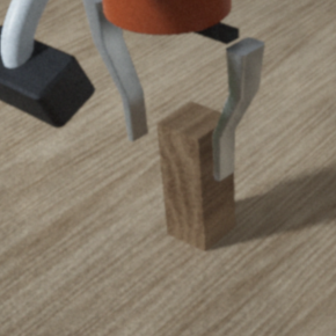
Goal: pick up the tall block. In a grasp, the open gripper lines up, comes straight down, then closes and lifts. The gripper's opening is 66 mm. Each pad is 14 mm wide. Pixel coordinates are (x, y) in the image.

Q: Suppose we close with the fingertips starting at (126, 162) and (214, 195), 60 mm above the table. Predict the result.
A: The fingers miss it, and close on air.
